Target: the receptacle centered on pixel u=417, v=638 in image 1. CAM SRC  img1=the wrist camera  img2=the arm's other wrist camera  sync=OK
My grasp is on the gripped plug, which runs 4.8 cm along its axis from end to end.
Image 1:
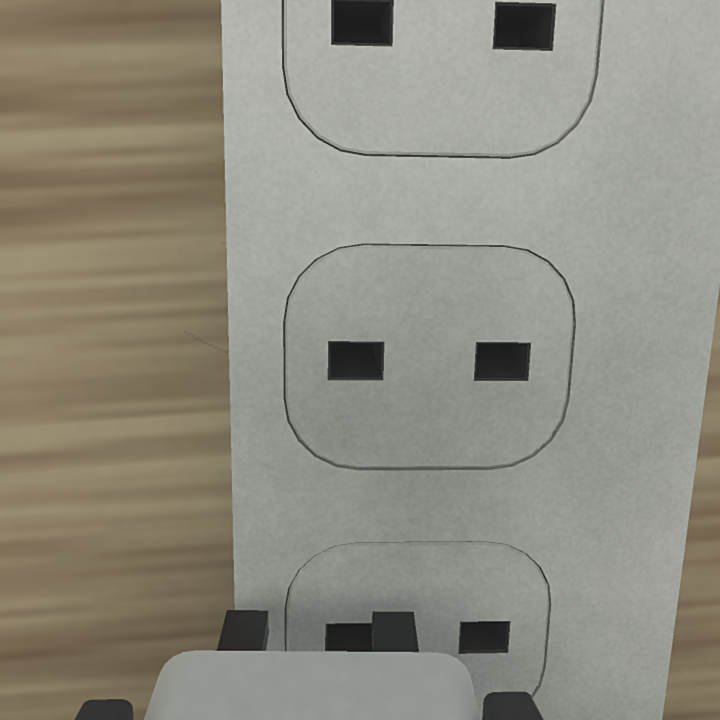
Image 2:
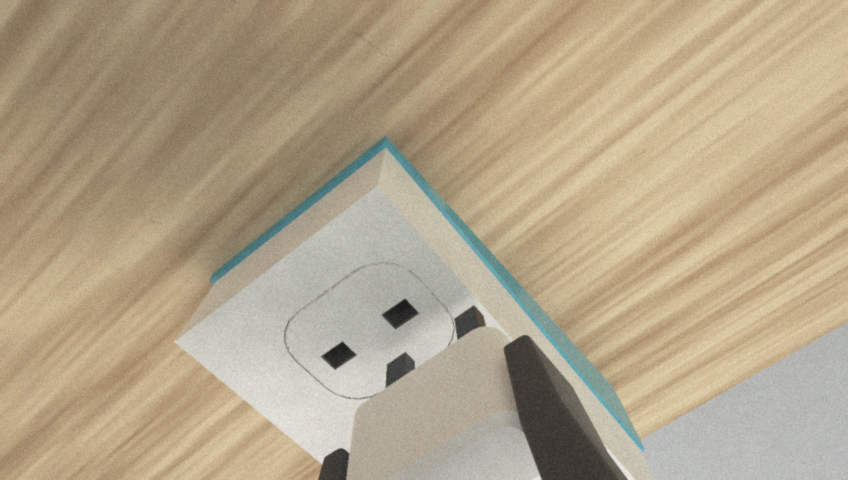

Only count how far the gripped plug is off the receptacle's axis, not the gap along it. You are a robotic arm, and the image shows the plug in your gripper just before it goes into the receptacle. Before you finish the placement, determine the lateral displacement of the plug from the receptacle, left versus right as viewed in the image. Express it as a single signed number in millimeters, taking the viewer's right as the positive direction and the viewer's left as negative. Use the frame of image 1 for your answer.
-15.0 mm

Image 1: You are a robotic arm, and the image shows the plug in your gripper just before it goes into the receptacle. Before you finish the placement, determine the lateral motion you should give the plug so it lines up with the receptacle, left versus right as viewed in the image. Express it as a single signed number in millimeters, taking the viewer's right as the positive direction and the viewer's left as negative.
+15.0 mm

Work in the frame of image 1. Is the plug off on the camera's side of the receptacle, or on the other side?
the camera's side

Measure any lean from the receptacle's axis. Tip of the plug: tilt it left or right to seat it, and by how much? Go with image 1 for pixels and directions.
Left by 2°
